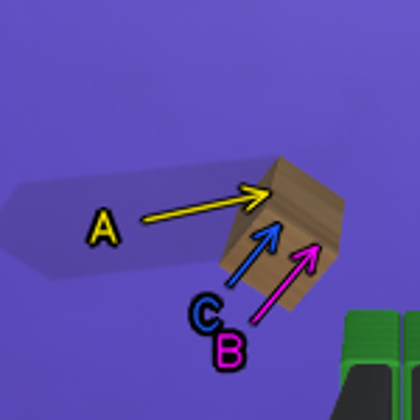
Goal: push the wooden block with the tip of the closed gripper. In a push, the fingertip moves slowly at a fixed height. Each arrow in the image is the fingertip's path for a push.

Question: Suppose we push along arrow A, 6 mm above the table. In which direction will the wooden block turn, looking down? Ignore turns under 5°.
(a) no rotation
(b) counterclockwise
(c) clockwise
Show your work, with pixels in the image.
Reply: The push goes from [144, 220] to [266, 193].
In the image, it goes mostly right.
The center of mass is at [285, 230]. Projected to the push's height, it's at [288, 214].
The push's line passes above the center of mass.
Pushing right, above the center of mass, turns it clockwise.
Answer: c
